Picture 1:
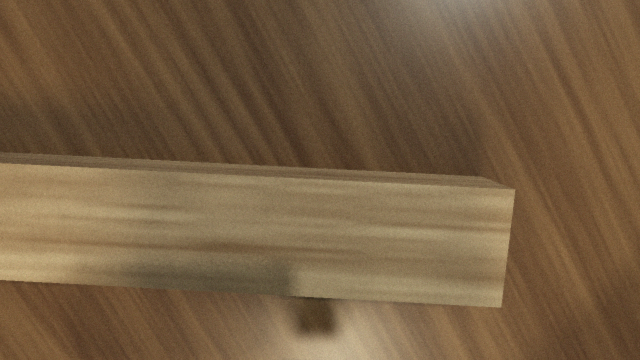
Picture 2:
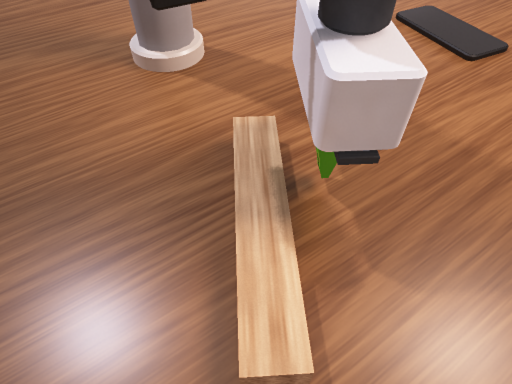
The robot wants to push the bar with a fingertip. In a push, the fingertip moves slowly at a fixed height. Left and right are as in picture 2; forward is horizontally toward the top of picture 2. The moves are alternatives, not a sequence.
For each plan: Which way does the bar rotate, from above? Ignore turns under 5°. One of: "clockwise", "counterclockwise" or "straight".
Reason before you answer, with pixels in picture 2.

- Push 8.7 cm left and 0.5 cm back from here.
Center of mass: (262, 221)
Path: (322, 171) to (217, 176)
Looking along the push, its line passes 4.9 cm right of the center of mass.
Pushing on the right turns it counterclockwise.
Answer: counterclockwise

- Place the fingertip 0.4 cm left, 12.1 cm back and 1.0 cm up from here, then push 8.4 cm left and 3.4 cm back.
Center of mass: (262, 221)
Path: (343, 307) to (194, 370)
Looking along the push, its line passes 8.2 cm left of the center of mass.
Pushing on the left turns it clockwise.
Answer: clockwise

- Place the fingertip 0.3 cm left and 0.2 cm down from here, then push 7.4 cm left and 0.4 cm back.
Center of mass: (262, 221)
Path: (318, 173) to (230, 176)
Looking along the push, its line passes 5.0 cm right of the center of mass.
Pushing on the right turns it counterclockwise.
Answer: counterclockwise

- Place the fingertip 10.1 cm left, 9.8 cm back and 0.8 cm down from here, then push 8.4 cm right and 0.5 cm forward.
Center of mass: (262, 221)
Path: (187, 284) to (312, 278)
Looking along the push, its line passes 4.3 cm right of the center of mass.
Pushing on the right turns it counterclockwise.
Answer: counterclockwise

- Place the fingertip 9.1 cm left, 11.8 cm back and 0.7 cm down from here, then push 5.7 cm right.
Center of mass: (262, 221)
Path: (200, 312) to (291, 312)
Looking along the push, its line passes 6.5 cm right of the center of mass.
Pushing on the right turns it counterclockwise.
Answer: counterclockwise

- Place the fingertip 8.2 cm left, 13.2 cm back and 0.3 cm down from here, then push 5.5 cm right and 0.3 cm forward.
Center of mass: (262, 221)
Path: (211, 334) to (303, 329)
Looking along the push, its line passes 7.8 cm right of the center of mass.
Pushing on the right turns it counterclockwise.
Answer: counterclockwise
